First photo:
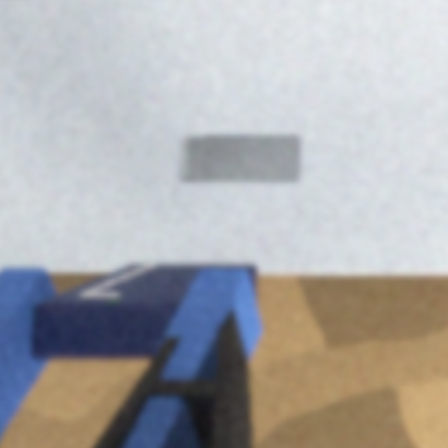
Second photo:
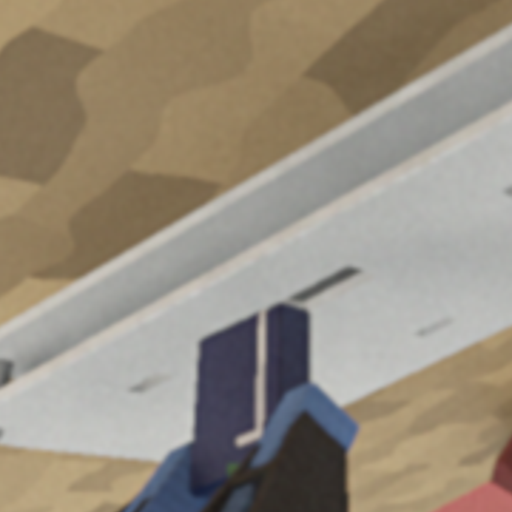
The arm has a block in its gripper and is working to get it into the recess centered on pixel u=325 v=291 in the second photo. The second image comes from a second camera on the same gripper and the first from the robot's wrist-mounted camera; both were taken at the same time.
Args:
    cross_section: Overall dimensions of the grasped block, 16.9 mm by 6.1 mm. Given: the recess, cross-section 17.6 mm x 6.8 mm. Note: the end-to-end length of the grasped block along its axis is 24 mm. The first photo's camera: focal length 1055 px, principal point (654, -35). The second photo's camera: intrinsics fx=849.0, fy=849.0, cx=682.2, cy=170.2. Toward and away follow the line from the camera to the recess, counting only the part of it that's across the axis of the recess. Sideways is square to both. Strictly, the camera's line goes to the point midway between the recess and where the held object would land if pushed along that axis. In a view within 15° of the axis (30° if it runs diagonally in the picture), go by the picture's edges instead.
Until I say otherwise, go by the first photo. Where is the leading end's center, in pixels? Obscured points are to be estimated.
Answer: (194, 286)
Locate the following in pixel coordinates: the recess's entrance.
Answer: (239, 159)
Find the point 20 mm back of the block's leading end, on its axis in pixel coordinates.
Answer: (122, 324)
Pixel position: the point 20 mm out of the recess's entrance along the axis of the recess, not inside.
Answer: (173, 175)
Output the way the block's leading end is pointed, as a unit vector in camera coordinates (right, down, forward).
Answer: [-0.03, 0.09, 1.00]
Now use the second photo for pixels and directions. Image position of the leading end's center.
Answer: (254, 322)
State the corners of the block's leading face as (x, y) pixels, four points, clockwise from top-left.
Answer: (203, 336), (280, 300), (305, 308), (230, 342)
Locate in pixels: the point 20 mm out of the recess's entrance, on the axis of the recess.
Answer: (330, 401)
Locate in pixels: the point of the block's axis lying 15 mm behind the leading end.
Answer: (251, 419)
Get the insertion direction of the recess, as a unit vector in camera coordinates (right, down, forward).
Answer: [-0.26, -0.82, 0.51]
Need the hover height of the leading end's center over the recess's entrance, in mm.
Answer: 10.3 mm
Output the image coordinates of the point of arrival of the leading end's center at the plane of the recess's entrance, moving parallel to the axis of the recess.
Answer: (254, 262)
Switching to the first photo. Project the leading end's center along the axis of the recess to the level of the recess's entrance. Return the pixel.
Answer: (227, 269)
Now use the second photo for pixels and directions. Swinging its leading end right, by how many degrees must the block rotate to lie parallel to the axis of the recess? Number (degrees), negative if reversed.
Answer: -2
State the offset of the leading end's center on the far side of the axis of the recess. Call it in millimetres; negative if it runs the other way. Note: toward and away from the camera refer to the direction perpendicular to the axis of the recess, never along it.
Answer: -11.5
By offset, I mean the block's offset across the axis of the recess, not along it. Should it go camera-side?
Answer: No.
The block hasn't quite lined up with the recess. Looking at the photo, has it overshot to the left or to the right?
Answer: It has overshot to the left.
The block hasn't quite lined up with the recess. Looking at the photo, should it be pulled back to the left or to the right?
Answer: It should be pulled back to the right.
